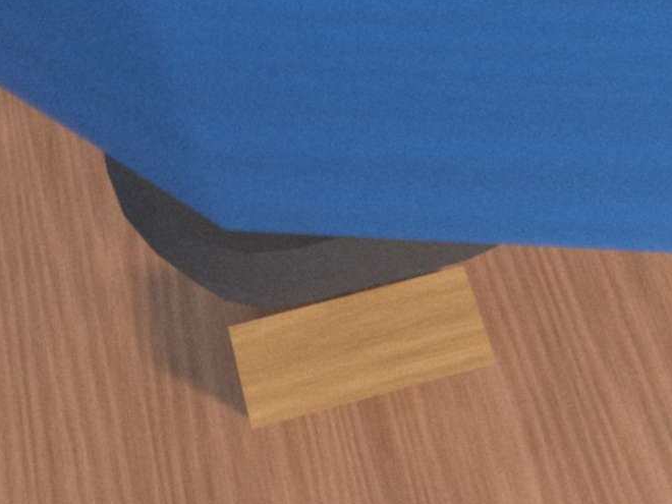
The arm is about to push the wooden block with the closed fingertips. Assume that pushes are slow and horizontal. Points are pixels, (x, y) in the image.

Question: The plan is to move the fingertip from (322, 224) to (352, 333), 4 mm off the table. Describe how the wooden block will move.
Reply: It slides along with almost no turn.
